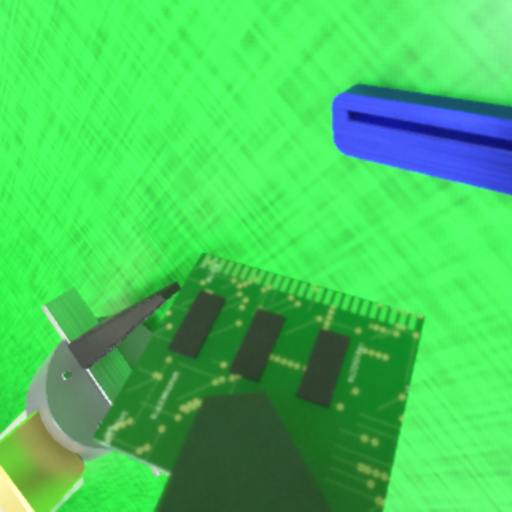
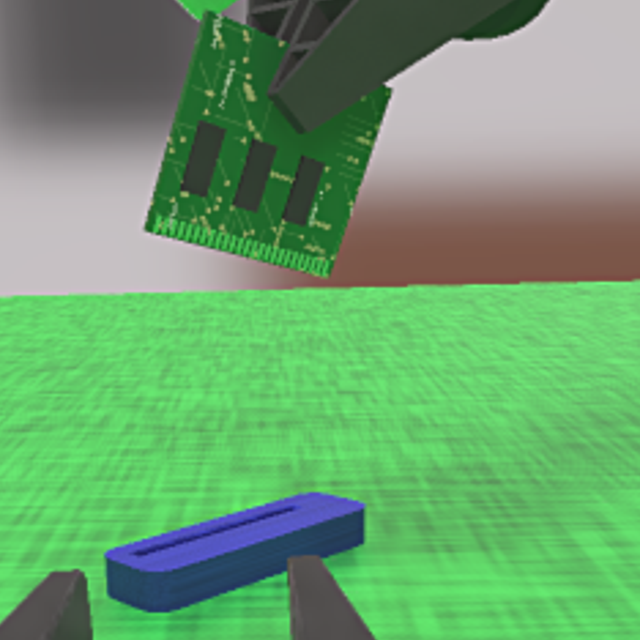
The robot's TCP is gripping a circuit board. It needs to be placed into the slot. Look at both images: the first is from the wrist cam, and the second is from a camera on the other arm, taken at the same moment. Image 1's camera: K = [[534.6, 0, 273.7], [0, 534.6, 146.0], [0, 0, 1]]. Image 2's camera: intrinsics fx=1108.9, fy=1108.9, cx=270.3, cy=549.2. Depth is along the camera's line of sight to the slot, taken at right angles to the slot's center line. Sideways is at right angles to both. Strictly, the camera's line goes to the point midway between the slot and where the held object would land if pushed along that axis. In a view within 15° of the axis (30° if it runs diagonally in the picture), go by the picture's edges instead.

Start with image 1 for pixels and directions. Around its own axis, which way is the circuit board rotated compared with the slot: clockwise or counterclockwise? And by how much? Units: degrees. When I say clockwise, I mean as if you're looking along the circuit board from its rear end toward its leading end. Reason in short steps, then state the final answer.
Across its leading end, its midline runs from [205, 254] to [421, 316]
Matched to the slot, that would run from [209, 263] to [422, 307]
So it's rolled about 8° clockwise
Answer: clockwise, 8°

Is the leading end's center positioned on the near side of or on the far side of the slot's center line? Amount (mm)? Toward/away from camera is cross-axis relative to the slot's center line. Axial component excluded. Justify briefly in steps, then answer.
Image 1: leading end at [306, 283], slot at [425, 130]
Image 2: leading end at [242, 256], slot at [221, 528]
Let g be the gap along the axis, d the offset away from image 1's camera, and s the offset downward in image 1
s ≈ 6.5 mm
In image 1 it looks 42.0 mm out along the axis: 0.54 g + 0.84 d - 0.03 s = 42.0
In image 2 it looks 60.8 mm out along the axis: 0.96 g - 0.29 d + 0.02 s = 60.8
Solving: g = 65.6 mm, d = 8.0 mm
Answer: far side, 8.0 mm

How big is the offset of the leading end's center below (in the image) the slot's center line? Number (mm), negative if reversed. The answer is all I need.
6.5
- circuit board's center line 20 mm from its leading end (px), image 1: [272, 365]
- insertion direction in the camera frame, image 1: [0.60, -0.39, 0.70]
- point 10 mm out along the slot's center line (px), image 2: [219, 489]
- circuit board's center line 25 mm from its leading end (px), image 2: [277, 143]
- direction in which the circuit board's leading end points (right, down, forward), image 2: [-0.31, 0.89, 0.33]
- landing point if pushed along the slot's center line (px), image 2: [250, 536]
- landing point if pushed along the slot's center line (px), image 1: [425, 161]

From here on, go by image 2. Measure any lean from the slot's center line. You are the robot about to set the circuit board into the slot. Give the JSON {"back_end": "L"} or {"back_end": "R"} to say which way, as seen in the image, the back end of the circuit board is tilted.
{"back_end": "R"}
